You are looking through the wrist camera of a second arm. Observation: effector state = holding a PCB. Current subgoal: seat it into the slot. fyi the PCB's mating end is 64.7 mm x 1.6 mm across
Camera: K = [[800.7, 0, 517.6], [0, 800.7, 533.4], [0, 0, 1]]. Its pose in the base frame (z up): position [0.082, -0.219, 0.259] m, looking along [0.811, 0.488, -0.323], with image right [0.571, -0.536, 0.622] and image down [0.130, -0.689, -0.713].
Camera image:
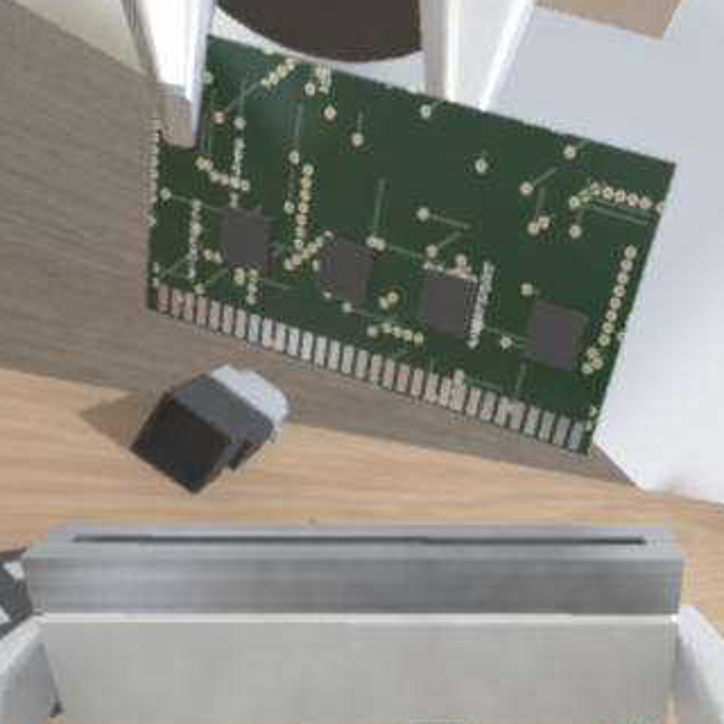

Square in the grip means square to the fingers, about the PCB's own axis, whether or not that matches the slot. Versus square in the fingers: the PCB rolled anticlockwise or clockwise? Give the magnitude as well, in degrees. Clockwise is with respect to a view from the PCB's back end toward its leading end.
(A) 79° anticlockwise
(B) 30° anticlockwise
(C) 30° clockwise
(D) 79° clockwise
C
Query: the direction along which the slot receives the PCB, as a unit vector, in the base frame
[0.46, -0.41, -0.79]
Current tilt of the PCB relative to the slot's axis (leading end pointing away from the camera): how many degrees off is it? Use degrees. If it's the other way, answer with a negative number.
3
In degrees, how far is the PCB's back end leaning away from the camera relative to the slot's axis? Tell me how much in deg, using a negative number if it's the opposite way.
-3
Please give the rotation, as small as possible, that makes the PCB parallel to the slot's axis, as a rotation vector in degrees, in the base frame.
[-10, -10, -1]
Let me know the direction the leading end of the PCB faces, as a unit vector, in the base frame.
[0.32, -0.26, -0.91]
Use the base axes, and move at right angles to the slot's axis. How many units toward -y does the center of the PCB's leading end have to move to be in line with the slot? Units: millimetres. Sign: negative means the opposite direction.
19
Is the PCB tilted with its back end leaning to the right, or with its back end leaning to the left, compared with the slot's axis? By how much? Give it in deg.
right, 13°
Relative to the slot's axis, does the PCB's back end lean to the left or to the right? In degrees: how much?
right, 13°
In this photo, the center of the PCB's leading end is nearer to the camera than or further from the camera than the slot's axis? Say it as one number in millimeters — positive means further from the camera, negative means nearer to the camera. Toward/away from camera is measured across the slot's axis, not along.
24
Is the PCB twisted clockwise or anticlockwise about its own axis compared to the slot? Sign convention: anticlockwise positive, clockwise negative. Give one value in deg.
-17
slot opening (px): (360, 540)
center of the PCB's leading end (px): (359, 378)
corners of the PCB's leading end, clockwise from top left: (152, 310), (160, 309), (580, 450), (577, 454)
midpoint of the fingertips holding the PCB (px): (320, 149)
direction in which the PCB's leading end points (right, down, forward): [-0.24, 0.87, 0.43]
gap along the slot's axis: 13 mm
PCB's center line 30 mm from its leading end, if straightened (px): (340, 127)
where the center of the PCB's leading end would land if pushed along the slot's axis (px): (365, 466)
